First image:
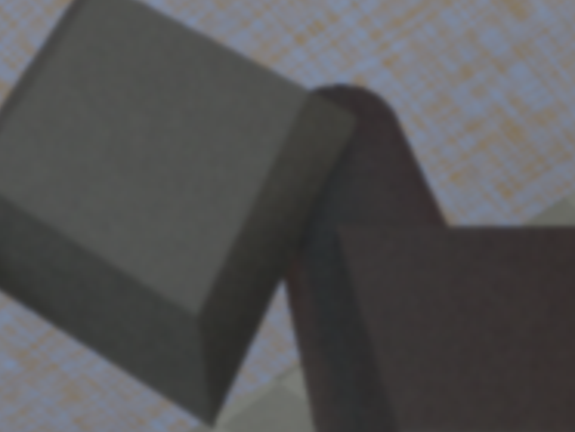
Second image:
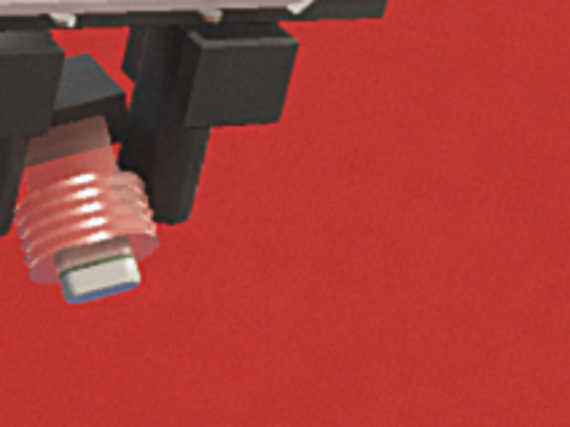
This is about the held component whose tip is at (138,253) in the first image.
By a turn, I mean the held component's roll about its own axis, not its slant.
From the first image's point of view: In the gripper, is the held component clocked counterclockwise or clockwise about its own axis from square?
clockwise
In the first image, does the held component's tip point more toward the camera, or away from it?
away
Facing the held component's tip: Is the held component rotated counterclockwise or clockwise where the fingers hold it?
counterclockwise
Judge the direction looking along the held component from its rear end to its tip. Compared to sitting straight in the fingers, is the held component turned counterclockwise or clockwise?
clockwise
